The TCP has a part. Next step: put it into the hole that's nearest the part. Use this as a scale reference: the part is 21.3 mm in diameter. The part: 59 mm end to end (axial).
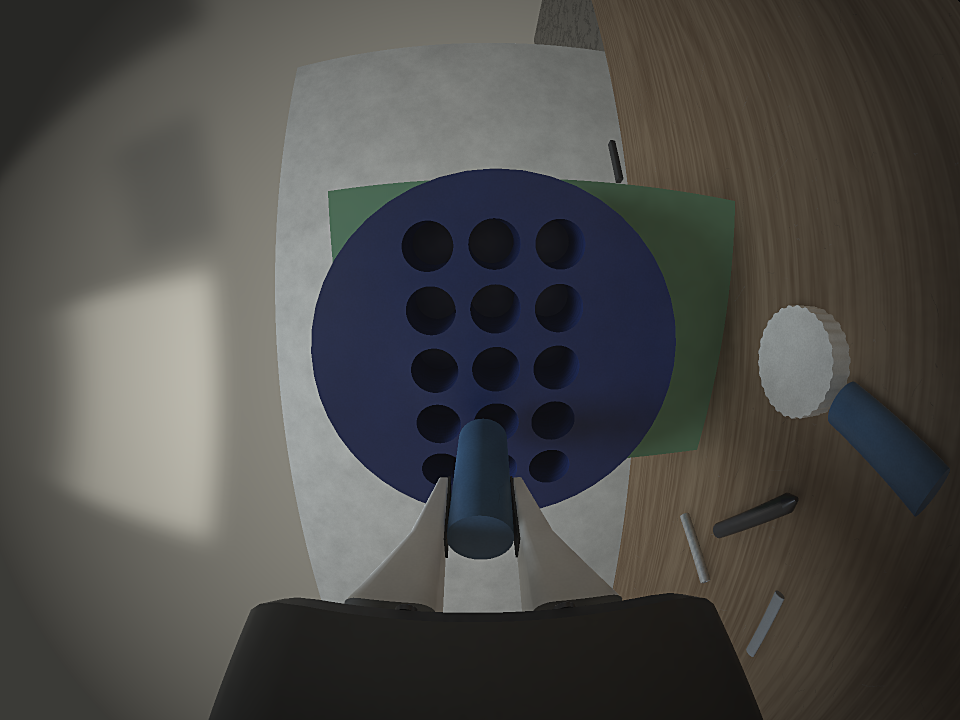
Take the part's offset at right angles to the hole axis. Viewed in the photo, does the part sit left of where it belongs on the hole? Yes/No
Yes
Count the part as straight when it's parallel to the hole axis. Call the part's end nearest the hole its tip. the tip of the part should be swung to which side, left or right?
left
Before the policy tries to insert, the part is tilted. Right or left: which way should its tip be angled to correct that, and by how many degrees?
Left, 2 degrees
